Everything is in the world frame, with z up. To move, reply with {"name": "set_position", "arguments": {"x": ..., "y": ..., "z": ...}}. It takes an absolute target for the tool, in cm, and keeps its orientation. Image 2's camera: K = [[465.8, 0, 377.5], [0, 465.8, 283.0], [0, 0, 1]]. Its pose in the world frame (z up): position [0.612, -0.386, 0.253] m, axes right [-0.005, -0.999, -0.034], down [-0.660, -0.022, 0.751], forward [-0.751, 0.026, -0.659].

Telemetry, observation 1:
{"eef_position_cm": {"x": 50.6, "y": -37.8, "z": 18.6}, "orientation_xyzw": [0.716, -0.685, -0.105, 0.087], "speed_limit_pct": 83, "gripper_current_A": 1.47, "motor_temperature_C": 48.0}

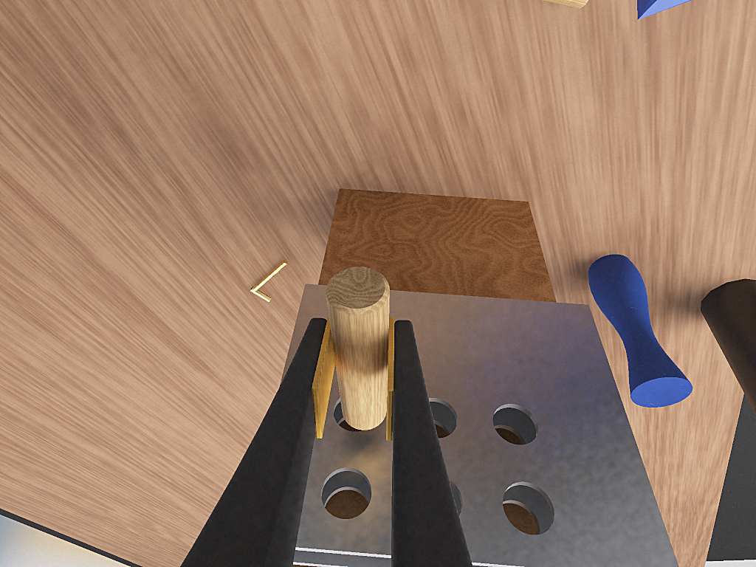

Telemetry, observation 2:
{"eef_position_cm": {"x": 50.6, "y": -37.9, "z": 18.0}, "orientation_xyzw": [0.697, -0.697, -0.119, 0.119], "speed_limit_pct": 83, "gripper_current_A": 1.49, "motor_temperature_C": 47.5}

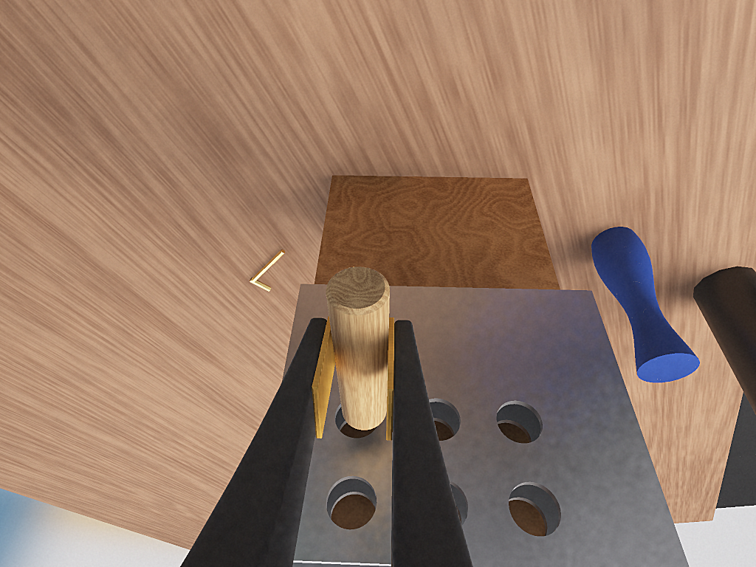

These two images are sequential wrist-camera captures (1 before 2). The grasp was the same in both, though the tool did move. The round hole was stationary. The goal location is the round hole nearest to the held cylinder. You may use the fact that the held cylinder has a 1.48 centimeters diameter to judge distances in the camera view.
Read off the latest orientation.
[0.697, -0.697, -0.119, 0.119]
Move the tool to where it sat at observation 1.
{"name": "set_position", "arguments": {"x": 50.6, "y": -37.8, "z": 18.6}}
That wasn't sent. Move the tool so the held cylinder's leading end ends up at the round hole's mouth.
{"name": "set_position", "arguments": {"x": 49.6, "y": -37.6, "z": 17.8}}
